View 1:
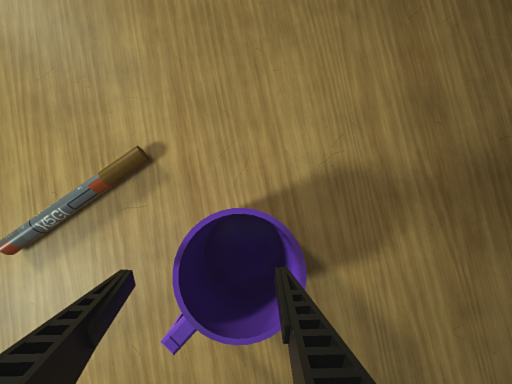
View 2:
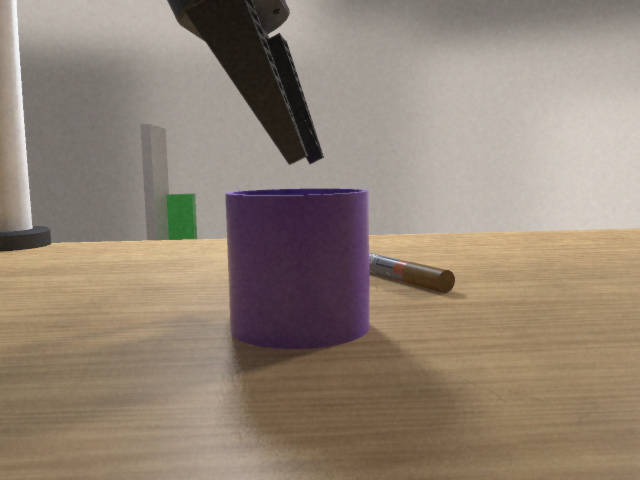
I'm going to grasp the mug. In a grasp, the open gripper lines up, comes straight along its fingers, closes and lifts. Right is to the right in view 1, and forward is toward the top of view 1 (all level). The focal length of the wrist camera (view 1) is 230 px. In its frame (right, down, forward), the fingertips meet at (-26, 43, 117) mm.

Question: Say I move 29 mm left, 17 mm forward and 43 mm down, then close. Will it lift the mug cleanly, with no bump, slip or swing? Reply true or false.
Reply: true

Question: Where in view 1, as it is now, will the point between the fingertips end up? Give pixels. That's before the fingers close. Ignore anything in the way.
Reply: (176, 233)
